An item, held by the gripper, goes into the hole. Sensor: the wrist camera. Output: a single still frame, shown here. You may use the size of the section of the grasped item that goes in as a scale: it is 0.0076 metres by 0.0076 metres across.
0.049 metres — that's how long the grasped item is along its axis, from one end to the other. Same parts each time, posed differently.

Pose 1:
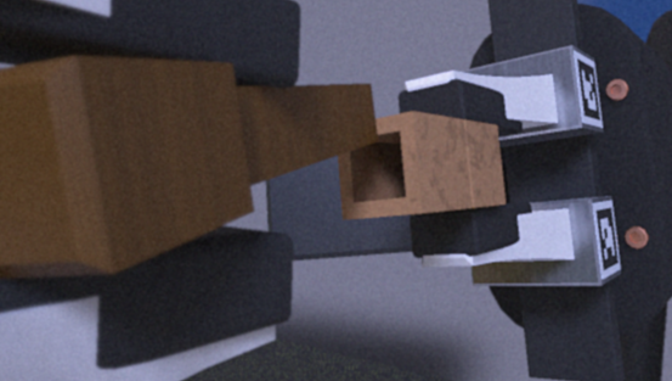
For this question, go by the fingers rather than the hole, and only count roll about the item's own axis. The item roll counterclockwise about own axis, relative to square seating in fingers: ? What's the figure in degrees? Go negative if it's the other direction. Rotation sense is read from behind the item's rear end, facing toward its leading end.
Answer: 6.5
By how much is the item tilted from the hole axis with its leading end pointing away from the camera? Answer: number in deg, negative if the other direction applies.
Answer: 19.3
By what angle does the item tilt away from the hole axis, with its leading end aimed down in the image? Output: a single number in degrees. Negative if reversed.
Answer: -7.5
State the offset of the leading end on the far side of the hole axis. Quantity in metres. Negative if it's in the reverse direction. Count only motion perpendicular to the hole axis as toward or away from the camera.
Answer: 0.0033
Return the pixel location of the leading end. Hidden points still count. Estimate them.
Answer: (347, 115)
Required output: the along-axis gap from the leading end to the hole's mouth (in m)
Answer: 0.0028 m

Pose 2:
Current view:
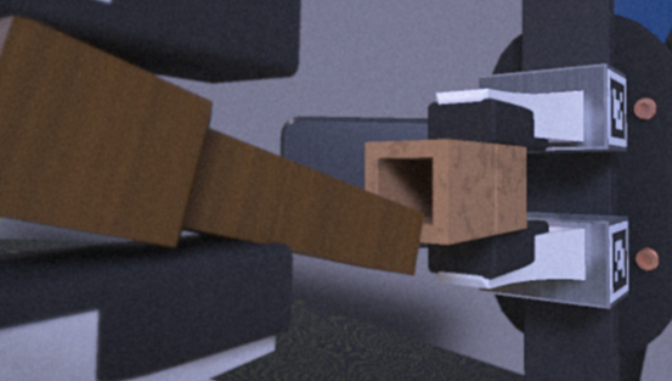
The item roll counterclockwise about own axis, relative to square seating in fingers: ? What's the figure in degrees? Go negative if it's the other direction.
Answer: -0.1
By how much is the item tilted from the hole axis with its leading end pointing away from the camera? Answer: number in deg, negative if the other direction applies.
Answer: 3.4
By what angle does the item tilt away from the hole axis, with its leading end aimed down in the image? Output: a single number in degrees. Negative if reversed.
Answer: 14.3
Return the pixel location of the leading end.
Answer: (393, 241)
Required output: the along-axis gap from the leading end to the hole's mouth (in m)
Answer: 0.0031 m

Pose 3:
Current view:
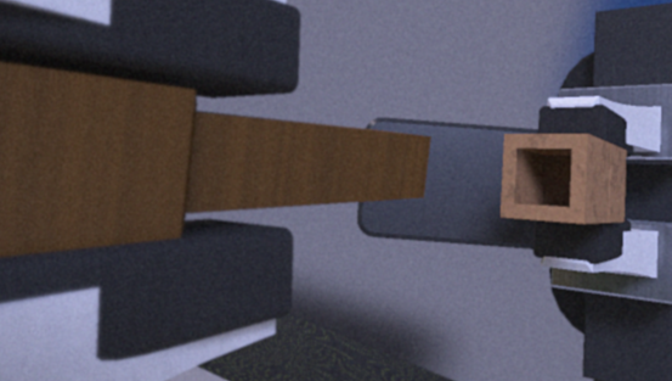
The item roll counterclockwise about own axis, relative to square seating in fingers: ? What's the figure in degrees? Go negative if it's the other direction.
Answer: -6.2
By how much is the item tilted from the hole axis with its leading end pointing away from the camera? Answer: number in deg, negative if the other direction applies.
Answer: -0.2
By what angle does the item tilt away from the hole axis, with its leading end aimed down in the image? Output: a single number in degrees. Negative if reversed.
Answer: -3.5
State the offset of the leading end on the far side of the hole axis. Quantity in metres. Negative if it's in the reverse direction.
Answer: 0.0101
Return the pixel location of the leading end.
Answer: (402, 163)
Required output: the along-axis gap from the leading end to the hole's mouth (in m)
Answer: 0.0232 m
